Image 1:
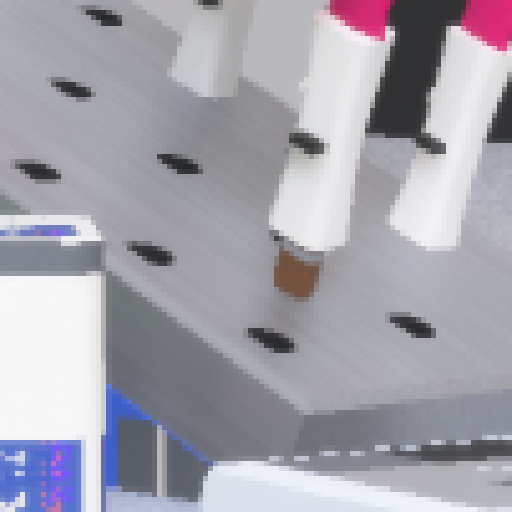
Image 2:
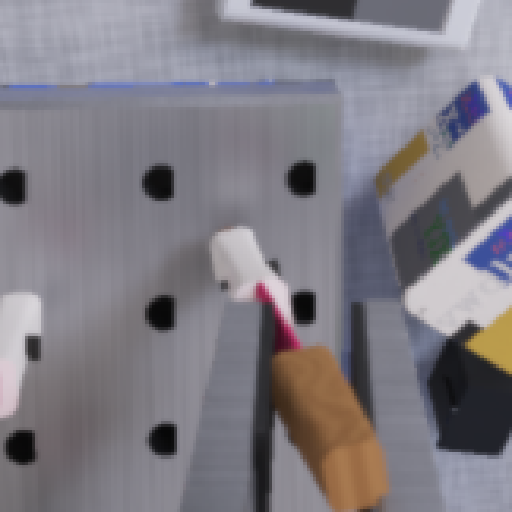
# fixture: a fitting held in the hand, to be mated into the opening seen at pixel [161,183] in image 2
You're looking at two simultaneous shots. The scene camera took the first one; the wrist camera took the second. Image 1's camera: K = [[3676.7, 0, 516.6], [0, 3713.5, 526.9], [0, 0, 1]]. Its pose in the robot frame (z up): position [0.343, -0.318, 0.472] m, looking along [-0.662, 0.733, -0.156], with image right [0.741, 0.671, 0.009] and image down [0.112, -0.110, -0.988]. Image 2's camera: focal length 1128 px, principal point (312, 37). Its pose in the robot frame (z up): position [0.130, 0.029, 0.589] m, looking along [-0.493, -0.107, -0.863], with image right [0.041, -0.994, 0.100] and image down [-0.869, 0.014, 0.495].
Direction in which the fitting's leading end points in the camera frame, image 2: [-0.22, -0.09, 0.97]
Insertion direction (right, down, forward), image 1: [-0.30, 0.87, 0.40]
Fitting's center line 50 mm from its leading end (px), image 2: (278, 336)
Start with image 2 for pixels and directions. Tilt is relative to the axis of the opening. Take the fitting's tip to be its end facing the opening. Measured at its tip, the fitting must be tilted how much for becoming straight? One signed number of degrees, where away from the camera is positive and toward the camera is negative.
-2°
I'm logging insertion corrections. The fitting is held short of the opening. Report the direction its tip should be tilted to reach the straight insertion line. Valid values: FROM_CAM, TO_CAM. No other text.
TO_CAM
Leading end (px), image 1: (293, 290)
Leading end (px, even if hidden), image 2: (226, 242)
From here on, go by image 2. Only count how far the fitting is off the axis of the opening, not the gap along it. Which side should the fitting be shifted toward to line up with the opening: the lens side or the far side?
the lens side
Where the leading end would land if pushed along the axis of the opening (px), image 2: (226, 241)
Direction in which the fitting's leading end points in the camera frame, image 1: [-0.24, 0.84, 0.50]
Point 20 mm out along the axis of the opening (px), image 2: (158, 212)
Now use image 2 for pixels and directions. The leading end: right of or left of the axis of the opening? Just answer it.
Right
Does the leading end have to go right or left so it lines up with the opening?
Left
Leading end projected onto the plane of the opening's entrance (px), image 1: (292, 292)
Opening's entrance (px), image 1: (411, 326)
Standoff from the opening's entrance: 0 mm
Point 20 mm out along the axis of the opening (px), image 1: (454, 189)
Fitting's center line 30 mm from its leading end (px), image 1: (341, 86)
